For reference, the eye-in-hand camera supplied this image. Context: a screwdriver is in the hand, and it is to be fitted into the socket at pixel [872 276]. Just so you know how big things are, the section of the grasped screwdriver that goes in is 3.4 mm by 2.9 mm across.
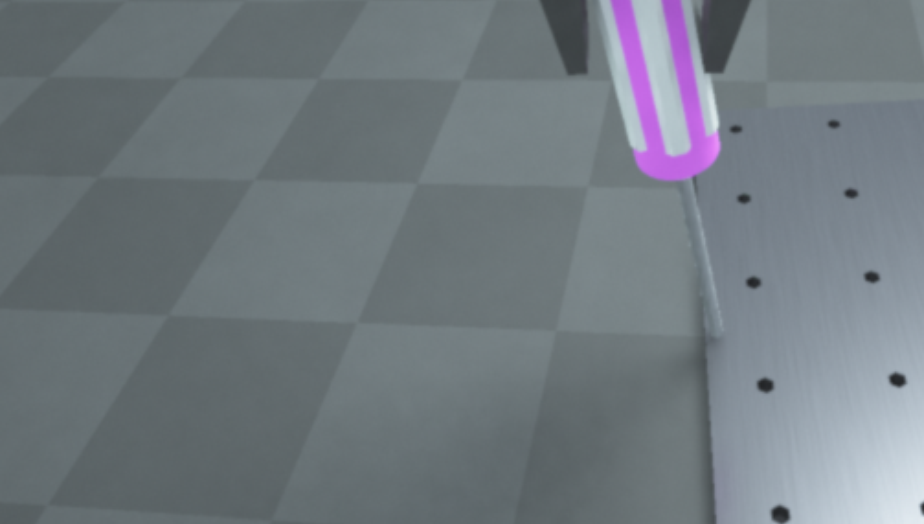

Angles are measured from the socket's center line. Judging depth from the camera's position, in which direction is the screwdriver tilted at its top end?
Toward the camera's position
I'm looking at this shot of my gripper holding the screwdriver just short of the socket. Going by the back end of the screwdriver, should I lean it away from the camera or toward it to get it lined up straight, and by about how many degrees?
Away from the camera, 2°
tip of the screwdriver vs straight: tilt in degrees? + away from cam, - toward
+2°
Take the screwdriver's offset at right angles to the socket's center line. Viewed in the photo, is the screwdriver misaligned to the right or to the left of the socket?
Left
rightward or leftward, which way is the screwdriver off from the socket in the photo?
leftward
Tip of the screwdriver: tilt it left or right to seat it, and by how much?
Left by 6°
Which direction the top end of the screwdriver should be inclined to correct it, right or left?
It should be inclined to the right.
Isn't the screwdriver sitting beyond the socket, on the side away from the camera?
No
